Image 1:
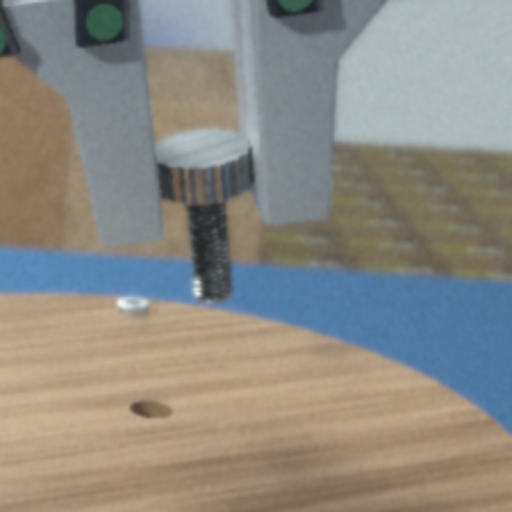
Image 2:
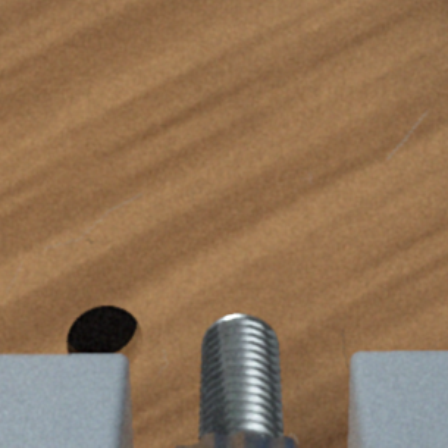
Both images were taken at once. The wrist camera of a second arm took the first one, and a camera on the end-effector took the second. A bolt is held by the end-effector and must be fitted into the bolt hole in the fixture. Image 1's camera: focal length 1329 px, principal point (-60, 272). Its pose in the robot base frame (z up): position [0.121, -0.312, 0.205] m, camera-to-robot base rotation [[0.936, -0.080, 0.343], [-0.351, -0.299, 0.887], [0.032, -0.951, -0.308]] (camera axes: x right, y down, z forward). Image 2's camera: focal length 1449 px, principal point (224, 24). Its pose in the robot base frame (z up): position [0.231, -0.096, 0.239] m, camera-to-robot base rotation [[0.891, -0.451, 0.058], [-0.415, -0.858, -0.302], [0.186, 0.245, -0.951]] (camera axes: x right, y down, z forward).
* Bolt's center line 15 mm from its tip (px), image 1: (205, 204)
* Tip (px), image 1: (213, 294)
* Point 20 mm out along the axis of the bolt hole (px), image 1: (162, 282)
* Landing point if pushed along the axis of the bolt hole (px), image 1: (203, 394)
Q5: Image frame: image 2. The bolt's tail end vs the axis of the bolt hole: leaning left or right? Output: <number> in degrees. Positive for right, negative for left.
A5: -13
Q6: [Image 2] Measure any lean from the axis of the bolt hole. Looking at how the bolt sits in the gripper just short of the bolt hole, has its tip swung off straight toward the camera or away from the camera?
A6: Its tip has swung 7° toward the camera.
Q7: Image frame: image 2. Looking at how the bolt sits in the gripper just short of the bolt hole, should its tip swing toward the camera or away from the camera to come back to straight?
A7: Its tip should swing 7° away from the camera.
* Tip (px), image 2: (240, 344)
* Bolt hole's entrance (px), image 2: (104, 340)
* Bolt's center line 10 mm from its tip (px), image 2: (241, 432)
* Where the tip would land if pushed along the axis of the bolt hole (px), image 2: (202, 257)
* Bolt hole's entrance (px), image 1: (151, 409)
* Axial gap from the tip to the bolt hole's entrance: 0.0163 m
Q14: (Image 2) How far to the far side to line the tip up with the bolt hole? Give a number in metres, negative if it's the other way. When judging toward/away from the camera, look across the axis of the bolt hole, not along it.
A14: 0.0043
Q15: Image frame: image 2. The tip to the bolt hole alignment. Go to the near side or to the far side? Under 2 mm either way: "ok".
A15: Far side
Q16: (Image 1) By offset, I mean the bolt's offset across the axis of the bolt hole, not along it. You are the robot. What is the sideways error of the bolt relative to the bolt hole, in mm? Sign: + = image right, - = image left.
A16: +7.6 mm
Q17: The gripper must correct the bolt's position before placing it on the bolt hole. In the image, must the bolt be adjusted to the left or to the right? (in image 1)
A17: To the left
